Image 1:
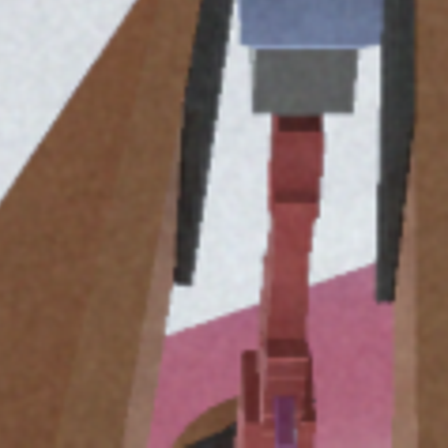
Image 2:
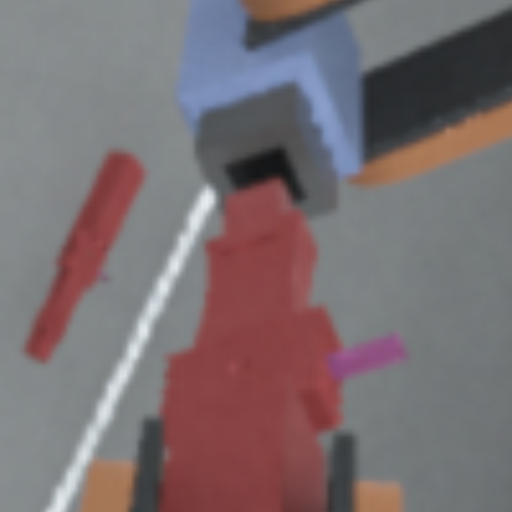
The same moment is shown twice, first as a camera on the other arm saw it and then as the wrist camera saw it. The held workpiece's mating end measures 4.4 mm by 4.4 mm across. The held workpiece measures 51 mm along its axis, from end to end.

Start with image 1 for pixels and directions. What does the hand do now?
It's lined up and straight, so guide it straight in.
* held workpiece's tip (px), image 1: (299, 117)
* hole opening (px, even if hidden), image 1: (299, 81)
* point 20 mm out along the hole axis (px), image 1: (285, 268)
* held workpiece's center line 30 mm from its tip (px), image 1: (278, 388)
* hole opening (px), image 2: (265, 182)
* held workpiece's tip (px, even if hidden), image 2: (264, 207)
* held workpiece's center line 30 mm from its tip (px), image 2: (248, 435)
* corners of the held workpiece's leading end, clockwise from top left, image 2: (232, 194), (277, 179), (296, 219), (250, 235)
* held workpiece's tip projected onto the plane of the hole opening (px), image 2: (266, 184)
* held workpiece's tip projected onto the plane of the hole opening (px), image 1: (301, 81)
